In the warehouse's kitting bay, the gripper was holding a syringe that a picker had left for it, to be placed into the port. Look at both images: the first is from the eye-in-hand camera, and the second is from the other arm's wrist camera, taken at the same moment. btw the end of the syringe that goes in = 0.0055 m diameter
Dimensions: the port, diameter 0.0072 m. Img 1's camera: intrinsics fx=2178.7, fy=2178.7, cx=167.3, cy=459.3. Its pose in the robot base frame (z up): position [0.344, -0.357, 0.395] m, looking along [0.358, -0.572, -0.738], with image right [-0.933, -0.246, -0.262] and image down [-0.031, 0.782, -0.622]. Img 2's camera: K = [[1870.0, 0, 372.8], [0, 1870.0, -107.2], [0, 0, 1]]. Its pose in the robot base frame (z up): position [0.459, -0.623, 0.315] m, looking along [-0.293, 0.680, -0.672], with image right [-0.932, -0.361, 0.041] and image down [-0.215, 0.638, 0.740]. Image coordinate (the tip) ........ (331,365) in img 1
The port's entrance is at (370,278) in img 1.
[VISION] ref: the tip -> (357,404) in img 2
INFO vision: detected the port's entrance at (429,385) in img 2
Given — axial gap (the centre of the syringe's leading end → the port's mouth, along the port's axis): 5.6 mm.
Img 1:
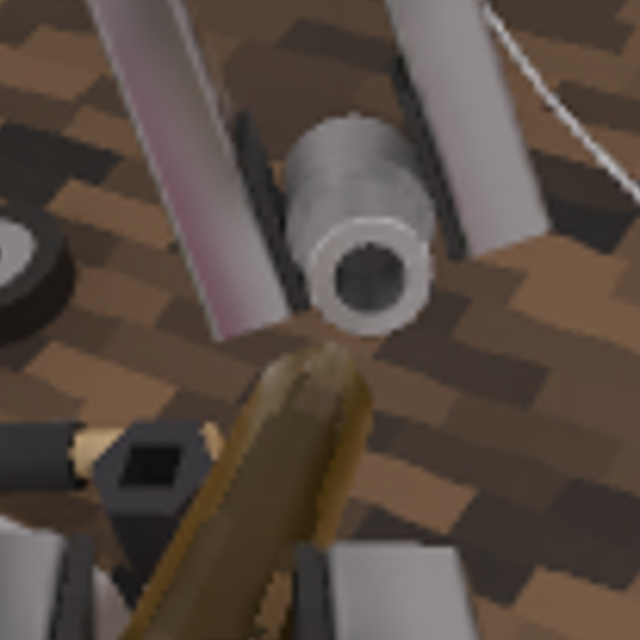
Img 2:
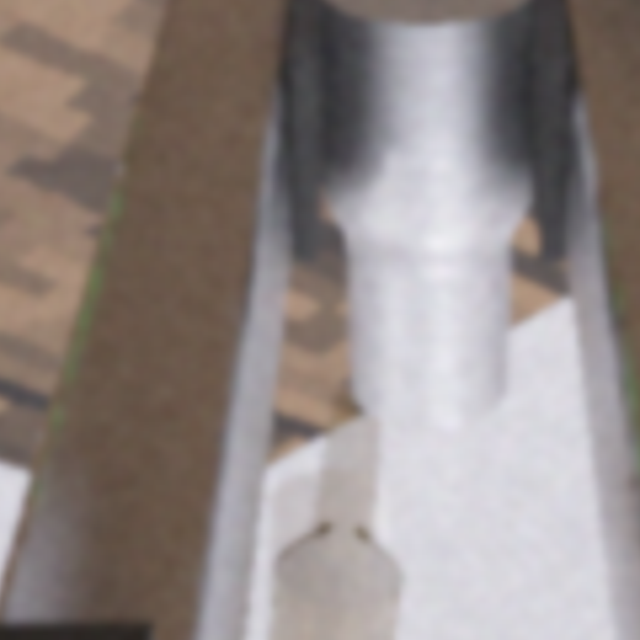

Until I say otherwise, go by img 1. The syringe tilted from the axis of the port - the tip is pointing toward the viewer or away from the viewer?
away

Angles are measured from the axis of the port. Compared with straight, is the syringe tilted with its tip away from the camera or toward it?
It's tilted with its tip away from the camera.

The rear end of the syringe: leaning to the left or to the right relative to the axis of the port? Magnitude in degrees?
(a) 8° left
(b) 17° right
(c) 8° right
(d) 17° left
a

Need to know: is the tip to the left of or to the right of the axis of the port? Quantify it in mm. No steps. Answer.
5 mm left

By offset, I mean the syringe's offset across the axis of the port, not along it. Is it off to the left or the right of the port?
left

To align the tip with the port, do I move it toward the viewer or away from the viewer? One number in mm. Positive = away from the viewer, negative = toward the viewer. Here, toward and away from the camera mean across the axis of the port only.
-6

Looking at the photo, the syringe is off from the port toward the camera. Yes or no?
No
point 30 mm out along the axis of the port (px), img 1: (391,384)
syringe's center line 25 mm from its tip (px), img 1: (300,438)
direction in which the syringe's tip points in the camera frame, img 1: [0.18, -0.29, 0.94]
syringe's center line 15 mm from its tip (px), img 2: (339,563)
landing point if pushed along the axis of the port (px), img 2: (356,347)
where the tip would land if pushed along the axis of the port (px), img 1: (329,345)

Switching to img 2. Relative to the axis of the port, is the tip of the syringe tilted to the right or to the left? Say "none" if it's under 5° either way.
right

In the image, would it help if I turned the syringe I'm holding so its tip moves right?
No
